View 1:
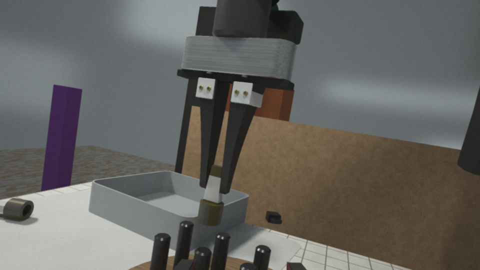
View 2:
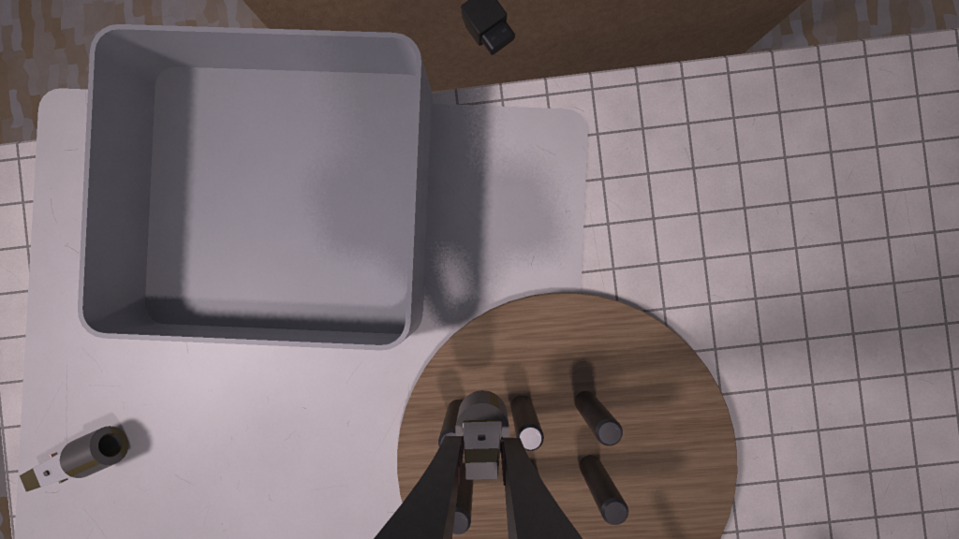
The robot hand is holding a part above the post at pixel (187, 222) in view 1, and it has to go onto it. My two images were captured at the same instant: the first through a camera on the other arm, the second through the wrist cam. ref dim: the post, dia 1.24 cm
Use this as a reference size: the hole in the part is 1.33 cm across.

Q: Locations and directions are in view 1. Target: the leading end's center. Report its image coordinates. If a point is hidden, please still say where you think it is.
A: [209, 221]
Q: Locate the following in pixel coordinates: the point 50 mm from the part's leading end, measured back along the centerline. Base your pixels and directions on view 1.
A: [217, 167]
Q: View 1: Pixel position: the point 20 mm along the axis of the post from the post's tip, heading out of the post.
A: [190, 200]
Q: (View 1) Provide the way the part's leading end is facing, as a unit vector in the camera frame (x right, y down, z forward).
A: [-0.16, 0.98, 0.07]
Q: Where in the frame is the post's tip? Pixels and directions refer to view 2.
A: [451, 443]
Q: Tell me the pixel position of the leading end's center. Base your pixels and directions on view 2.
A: [482, 414]
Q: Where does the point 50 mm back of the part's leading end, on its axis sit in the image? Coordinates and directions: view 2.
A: [481, 469]
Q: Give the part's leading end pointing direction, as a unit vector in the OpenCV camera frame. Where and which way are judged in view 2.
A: [0.02, 0.01, 1.00]
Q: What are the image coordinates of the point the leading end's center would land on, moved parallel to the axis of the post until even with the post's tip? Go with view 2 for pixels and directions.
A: [482, 413]
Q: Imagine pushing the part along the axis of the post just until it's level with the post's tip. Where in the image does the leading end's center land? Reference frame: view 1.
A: [208, 223]
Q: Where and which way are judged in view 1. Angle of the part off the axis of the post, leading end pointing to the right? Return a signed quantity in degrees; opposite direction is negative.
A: 0.0
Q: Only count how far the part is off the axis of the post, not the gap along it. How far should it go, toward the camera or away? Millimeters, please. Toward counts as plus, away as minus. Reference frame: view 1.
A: +5 mm
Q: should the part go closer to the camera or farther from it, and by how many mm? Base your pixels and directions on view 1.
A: closer to the camera, 5 mm
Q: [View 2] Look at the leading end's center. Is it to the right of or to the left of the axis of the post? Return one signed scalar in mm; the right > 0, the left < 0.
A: 12
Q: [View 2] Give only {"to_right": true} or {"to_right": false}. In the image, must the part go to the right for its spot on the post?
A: {"to_right": false}
